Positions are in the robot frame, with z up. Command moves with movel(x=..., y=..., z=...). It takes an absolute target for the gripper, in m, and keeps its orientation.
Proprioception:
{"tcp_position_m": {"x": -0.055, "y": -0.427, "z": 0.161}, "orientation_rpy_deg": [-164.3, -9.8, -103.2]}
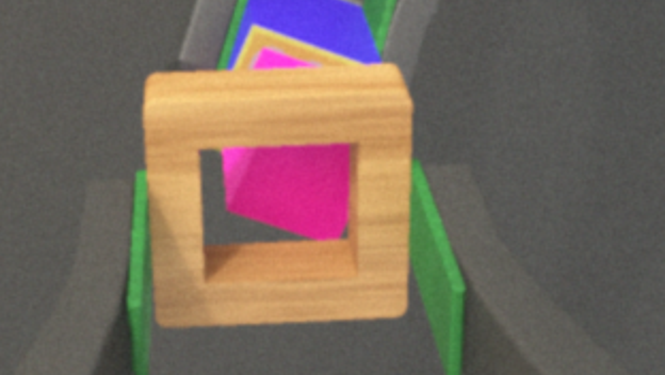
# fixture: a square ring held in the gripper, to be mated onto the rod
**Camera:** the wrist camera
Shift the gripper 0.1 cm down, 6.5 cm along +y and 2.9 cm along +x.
movel(x=-0.026, y=-0.362, z=0.160)
